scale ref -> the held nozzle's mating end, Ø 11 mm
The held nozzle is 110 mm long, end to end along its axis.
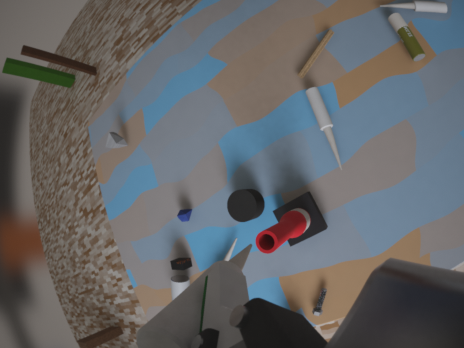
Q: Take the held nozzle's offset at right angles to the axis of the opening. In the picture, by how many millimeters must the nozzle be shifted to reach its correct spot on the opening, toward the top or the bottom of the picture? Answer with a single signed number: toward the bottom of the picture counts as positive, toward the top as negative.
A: +4 mm
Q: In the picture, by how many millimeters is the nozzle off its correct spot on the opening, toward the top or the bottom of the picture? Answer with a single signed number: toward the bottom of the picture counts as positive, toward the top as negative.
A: -4 mm
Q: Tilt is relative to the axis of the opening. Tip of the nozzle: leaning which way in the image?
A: Left
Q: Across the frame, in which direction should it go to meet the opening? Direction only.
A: right
